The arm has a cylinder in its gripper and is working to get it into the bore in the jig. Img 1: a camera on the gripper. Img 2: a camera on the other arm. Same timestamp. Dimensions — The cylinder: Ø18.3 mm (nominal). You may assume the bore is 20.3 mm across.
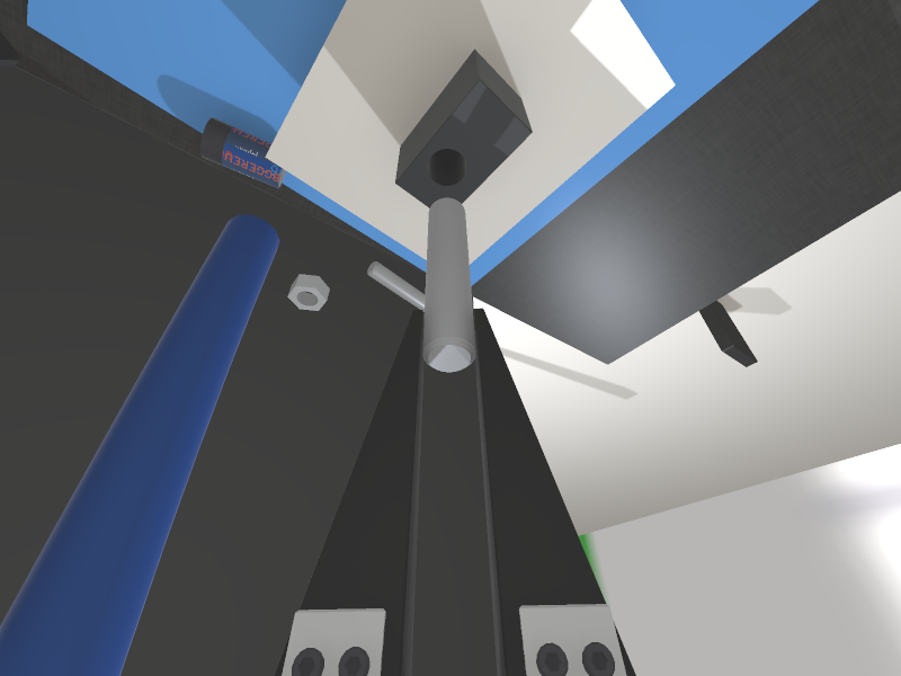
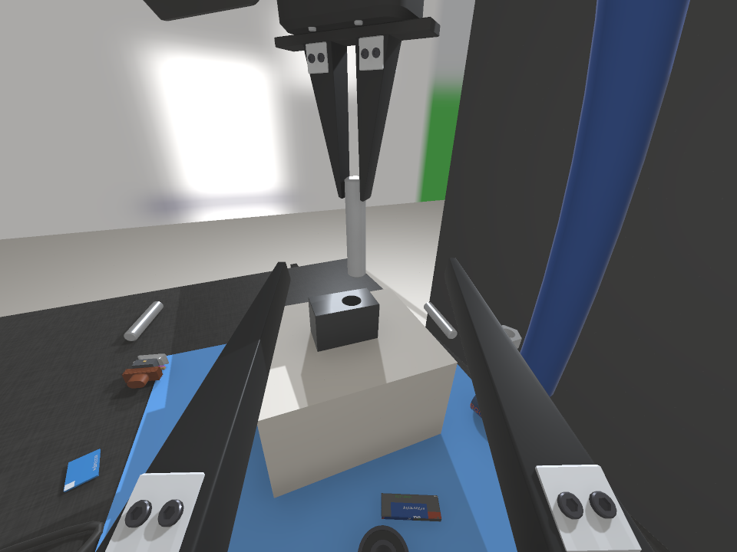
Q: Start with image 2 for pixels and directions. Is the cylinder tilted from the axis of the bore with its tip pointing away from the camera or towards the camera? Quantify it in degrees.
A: Away, 3 deg
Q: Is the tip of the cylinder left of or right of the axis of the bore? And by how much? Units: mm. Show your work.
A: Tip at (356, 274), bore at (351, 300)
Gap along the axis ≈ 26.4 mm
Pushed straight in, it lands at (356, 296)
Its miss has a component of 4.9 px right
Scale that way ≈ 0.96 px/mm
Offset = 4.9 / 0.96 = 5.1 mm
So: Right, 5.1 mm
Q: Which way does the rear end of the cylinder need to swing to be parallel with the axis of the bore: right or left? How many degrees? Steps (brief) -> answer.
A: Tip at (356, 274)
50 mm back along its center line: (356, 227)
If it were straight, that would be at (357, 226)
The difference has a component of 1.5 px left
At about 1.07 px/mm, that's 1.5 / 1.07 = 1.4 mm
Its rear end leans asin(1.4 / 50) = 2° that way, so its tip points right
So: Right, 2 deg
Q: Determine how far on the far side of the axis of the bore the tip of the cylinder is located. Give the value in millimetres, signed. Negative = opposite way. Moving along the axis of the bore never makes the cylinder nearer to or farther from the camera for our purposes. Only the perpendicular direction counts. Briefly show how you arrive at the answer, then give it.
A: Image 2: tip at (356, 274), bore at (351, 300)
Image 1: tip at (447, 212), bore at (447, 168)
Let g be the gap along the axis, d the offset away from image 2's camera, and s the offset to the right in image 2
s ≈ 5.1 mm
In image 2 it looks 26.7 mm out along the axis: 0.85 g + 0.53 d - 0.01 s = 26.7
In image 1 it looks -0.4 mm across the axis (right is positive): 0.5 d - 0.87 s = -0.4
Solving: g = 26.4 mm, d = 8.1 mm
So: 8.1
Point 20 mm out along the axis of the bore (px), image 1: (447, 188)
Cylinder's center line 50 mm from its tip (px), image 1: (448, 276)
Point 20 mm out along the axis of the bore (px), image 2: (351, 283)
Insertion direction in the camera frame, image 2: [-0.03, 0.89, 0.46]
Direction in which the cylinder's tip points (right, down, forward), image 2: [-0.01, 0.87, 0.50]
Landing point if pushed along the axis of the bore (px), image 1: (446, 185)
